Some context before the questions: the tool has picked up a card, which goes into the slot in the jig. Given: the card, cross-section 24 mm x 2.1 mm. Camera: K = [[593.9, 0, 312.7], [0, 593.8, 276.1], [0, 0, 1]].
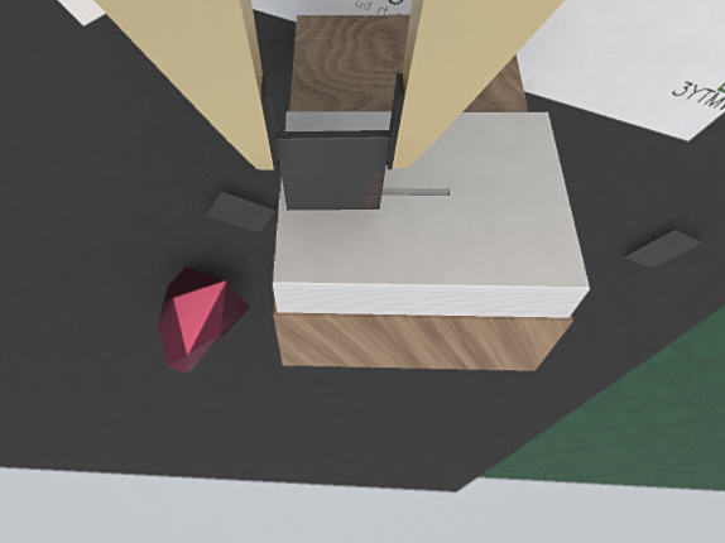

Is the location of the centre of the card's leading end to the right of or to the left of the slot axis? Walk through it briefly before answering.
Leading end at (333, 206), slot at (403, 191)
Gap along the axis ≈ 0.4 mm
Pushed straight in, it lands at (333, 207)
Its miss has a component of 68.3 px to the left
Scale that way ≈ 3.82 px/mm
Offset = 68.3 / 3.82 = 17.9 mm
Answer: Left
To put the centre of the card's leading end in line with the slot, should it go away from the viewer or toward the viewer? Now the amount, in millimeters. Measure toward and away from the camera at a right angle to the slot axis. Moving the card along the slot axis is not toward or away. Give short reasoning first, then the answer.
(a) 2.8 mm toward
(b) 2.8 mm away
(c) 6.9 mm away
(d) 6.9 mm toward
Leading end at (333, 206), slot at (403, 191)
Gap along the axis ≈ 0.4 mm
Pushed straight in, it lands at (333, 207)
Its miss has a component of 20.9 px toward the viewer
Scale that way ≈ 3.01 px/mm
Offset = 20.9 / 3.01 = 6.9 mm
Answer: c
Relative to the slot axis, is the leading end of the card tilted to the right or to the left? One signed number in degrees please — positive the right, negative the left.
-1
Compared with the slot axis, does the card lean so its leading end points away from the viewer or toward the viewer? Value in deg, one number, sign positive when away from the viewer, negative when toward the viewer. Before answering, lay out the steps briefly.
If it were straight, the card would be seen about 38° from end-on
It's seen about 28° from end-on
Its tail end leans 38 - 28 = 10° toward the viewer, so its leading end points away from the viewer
Answer: 10
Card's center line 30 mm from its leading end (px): (332, 140)
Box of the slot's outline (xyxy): [356, 187, 450, 195]
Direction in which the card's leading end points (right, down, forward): [0.04, 0.37, 0.93]
